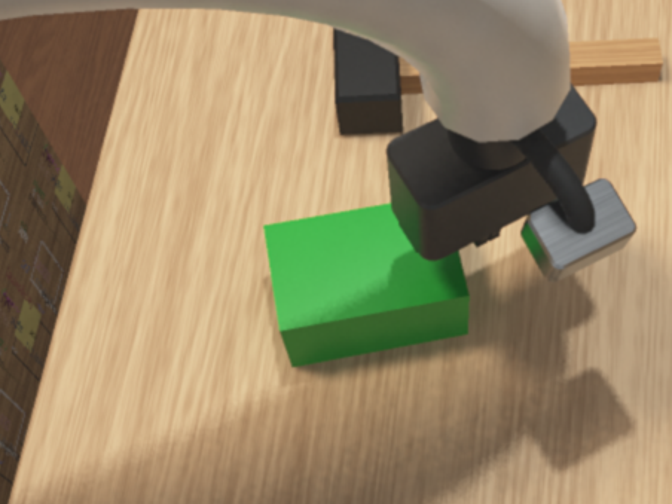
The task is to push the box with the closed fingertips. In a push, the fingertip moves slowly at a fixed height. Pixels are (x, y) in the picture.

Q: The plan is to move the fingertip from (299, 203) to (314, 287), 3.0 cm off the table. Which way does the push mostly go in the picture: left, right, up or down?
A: down

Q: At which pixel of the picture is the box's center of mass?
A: (368, 281)

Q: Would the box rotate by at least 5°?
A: Yes.
